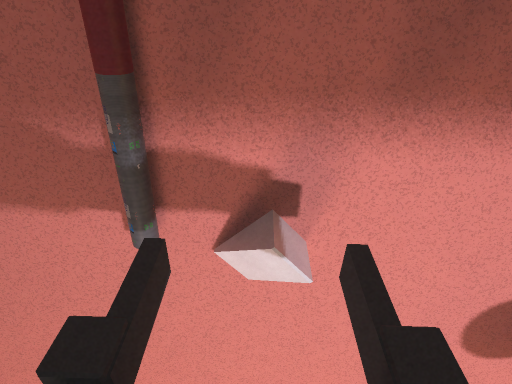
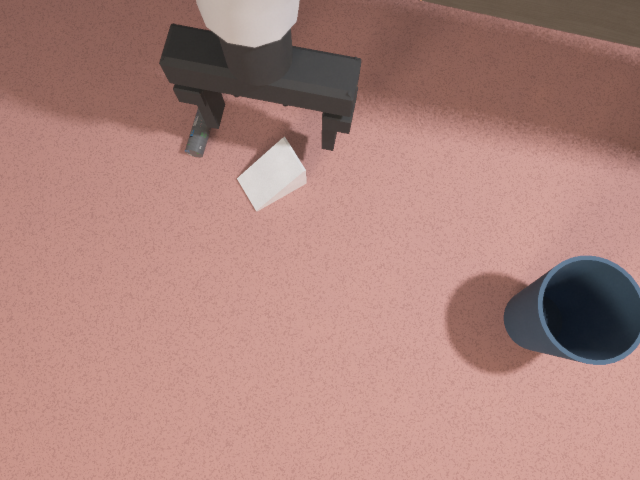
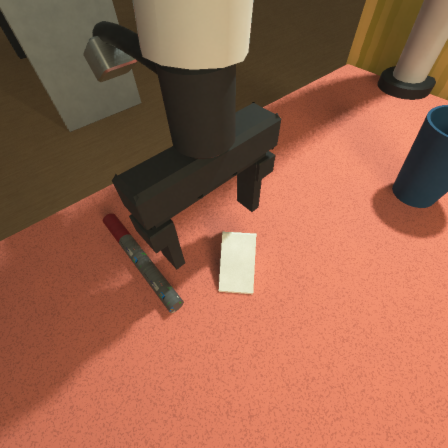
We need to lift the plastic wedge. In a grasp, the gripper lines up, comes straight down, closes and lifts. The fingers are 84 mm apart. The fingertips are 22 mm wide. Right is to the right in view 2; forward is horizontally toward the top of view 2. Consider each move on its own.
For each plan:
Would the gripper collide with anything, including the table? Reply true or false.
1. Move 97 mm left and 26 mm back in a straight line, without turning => false
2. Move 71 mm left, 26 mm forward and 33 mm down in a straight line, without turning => true
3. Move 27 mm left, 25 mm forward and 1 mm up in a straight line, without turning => false
